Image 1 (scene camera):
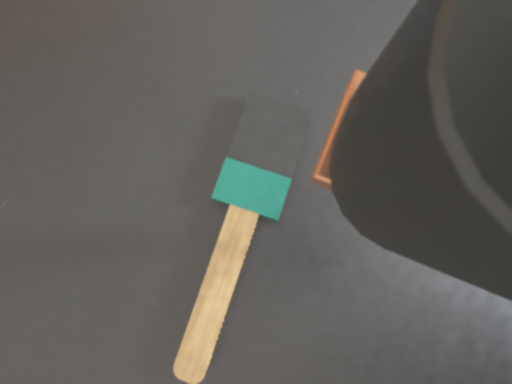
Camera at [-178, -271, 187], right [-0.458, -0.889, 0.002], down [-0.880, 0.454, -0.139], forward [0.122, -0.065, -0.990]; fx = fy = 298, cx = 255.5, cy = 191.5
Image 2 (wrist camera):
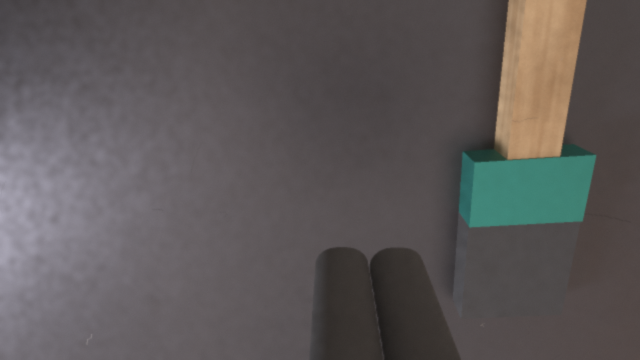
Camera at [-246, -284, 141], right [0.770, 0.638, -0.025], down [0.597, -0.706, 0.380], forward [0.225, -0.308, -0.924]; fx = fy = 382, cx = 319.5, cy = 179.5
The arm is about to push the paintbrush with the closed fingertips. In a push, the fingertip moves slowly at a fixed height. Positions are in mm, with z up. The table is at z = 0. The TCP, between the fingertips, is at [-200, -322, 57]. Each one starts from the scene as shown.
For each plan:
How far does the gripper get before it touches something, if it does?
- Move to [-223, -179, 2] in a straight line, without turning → About 128 mm
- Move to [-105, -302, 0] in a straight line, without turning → About 90 mm
